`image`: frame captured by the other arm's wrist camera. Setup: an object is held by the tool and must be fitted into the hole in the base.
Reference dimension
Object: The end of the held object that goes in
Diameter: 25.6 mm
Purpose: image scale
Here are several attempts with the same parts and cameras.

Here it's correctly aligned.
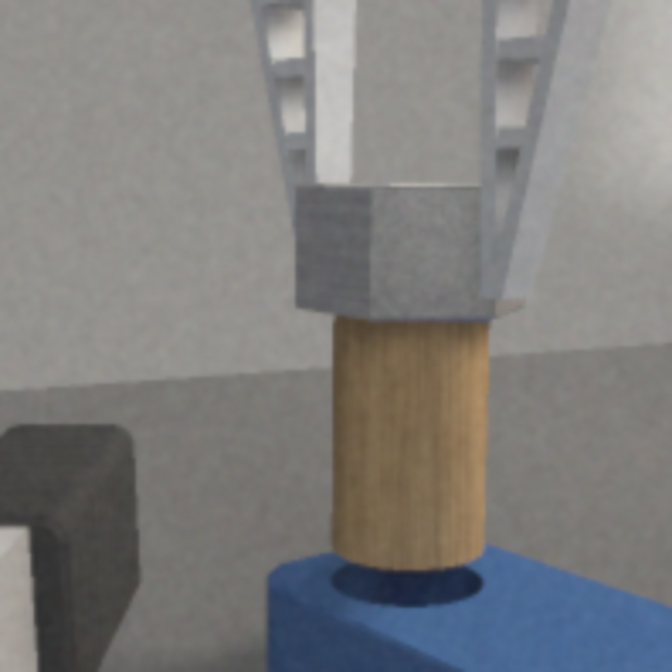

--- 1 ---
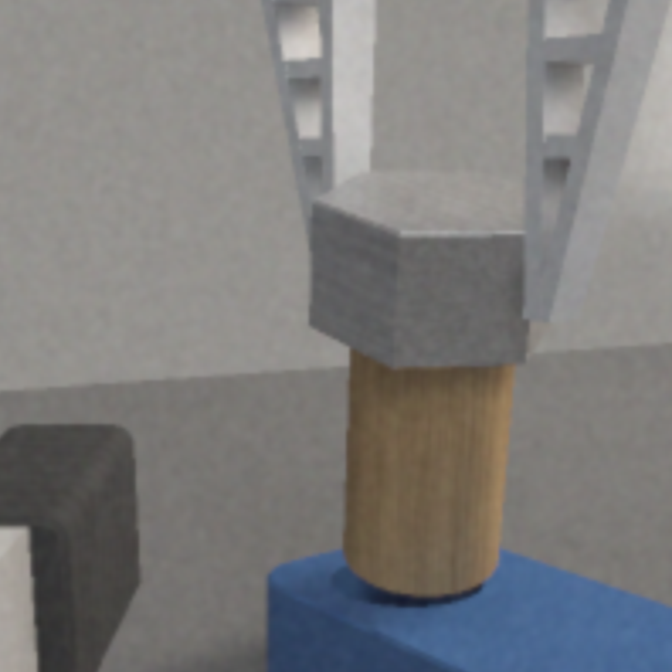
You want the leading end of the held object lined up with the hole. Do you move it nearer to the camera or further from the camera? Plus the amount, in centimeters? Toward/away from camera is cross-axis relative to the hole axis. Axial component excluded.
further, 0.36 cm

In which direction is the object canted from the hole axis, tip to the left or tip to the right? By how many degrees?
left, 2°

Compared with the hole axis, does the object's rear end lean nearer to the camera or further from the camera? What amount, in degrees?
nearer, 14°
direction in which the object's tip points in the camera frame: [-0.04, 0.93, 0.37]
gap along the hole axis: 0.61 cm

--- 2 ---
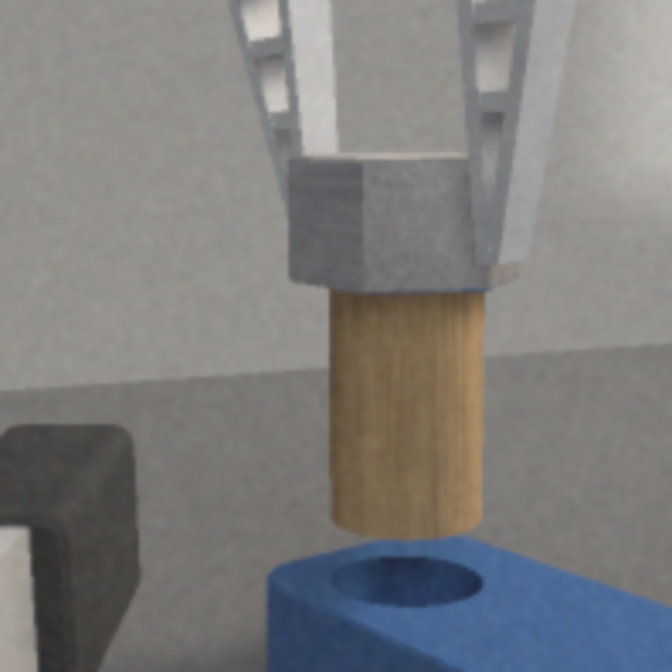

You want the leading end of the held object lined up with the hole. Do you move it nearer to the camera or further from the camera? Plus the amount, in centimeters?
nearer, 0.19 cm

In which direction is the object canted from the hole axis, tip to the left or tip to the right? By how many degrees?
right, 1°

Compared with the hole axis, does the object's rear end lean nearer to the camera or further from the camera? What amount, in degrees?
nearer, 2°
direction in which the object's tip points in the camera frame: [0.00, 0.98, 0.18]
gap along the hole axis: 1.07 cm

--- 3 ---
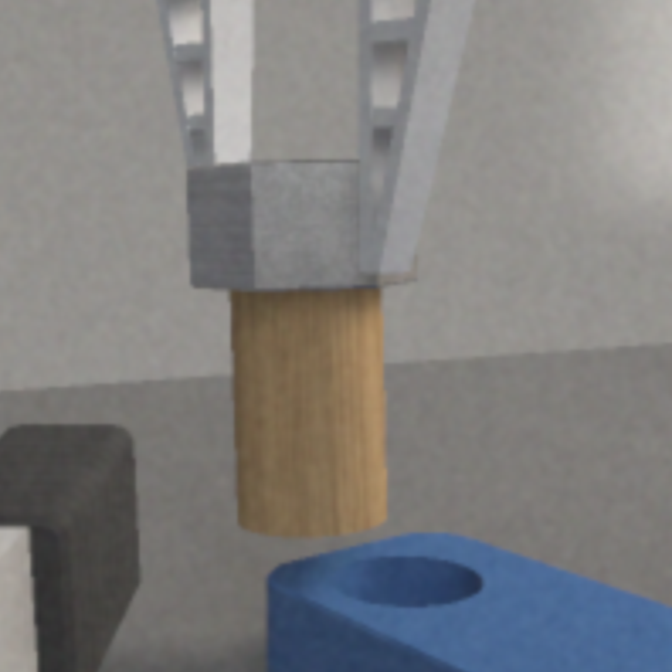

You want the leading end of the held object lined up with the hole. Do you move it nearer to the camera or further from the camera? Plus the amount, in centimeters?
nearer, 0.52 cm

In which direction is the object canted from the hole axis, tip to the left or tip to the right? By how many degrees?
right, 2°

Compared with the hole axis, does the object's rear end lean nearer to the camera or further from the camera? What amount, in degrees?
further, 2°
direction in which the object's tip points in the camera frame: [0.02, 0.99, 0.10]
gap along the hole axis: 0.91 cm
